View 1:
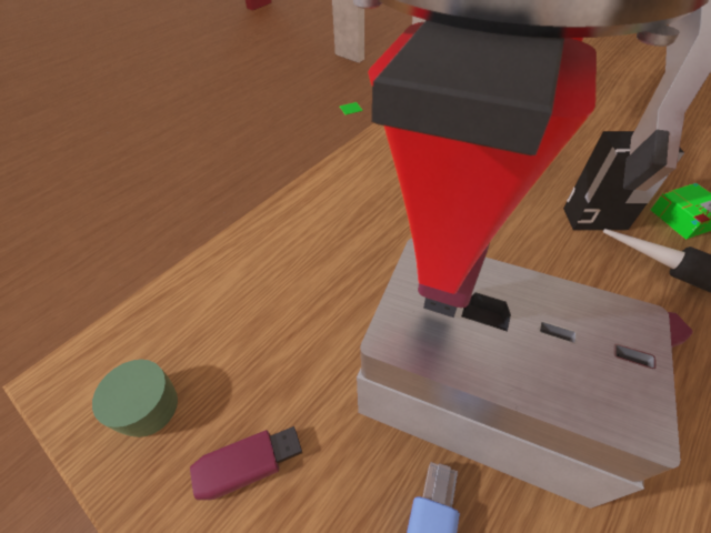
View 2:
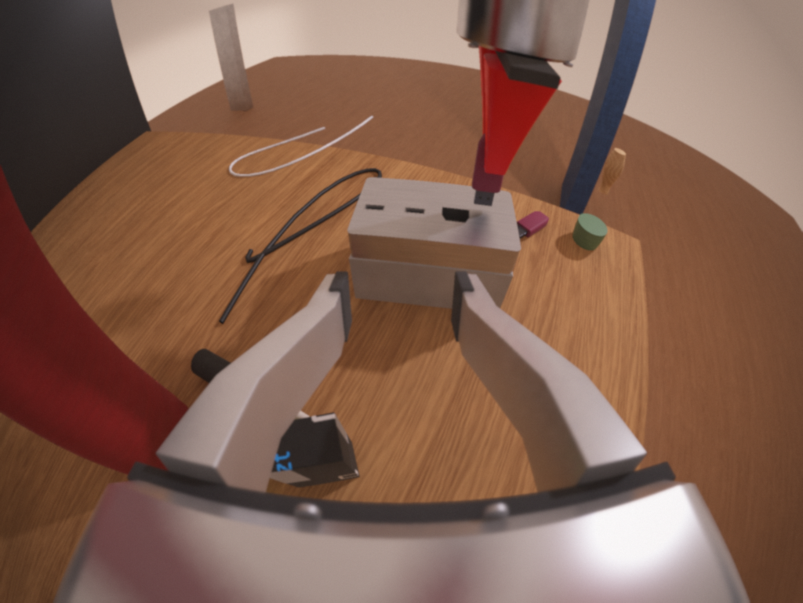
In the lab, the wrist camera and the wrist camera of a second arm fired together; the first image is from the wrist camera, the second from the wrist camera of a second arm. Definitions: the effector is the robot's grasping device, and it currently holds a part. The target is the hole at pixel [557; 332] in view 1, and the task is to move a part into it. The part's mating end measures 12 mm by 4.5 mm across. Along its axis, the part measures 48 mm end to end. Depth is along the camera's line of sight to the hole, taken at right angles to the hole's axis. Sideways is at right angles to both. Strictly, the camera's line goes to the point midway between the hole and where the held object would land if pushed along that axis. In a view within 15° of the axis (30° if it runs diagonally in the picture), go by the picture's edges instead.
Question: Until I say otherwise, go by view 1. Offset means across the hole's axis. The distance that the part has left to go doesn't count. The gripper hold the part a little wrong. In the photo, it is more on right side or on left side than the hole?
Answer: Left side
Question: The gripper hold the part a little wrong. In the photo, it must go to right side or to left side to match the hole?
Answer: Right side
